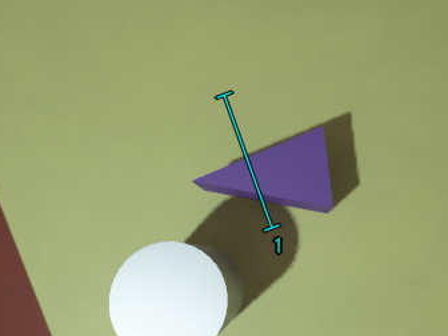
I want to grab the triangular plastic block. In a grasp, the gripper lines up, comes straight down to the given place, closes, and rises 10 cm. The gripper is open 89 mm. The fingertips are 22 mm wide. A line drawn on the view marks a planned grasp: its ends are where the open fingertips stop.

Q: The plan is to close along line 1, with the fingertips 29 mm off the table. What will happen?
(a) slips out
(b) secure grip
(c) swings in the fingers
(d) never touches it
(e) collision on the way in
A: b
